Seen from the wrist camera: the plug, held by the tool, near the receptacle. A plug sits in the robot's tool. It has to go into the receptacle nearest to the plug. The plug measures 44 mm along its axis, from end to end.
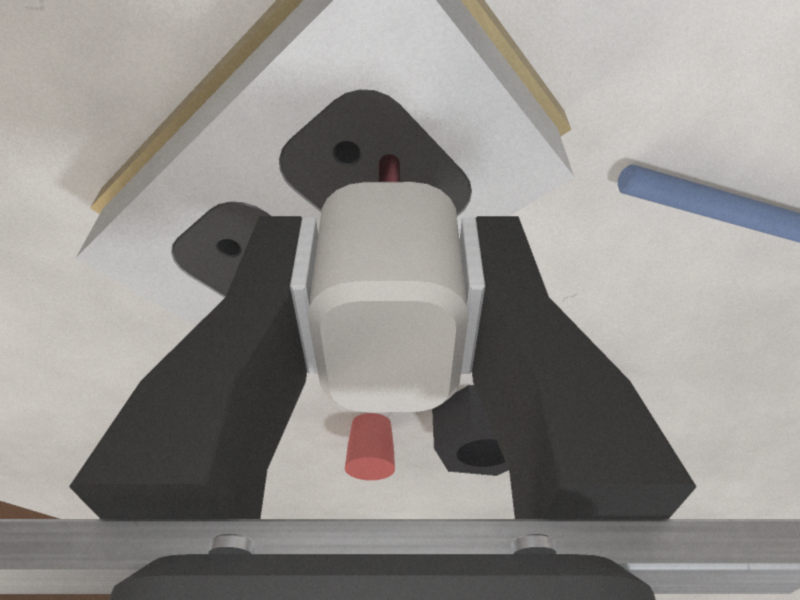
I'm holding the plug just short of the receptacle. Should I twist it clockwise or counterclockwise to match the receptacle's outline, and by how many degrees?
Counterclockwise, 41 degrees.
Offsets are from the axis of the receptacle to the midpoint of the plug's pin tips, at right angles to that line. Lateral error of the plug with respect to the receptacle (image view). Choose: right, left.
Right
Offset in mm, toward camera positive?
-1 mm
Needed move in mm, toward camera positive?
1 mm
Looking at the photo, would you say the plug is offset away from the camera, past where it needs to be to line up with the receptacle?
Yes
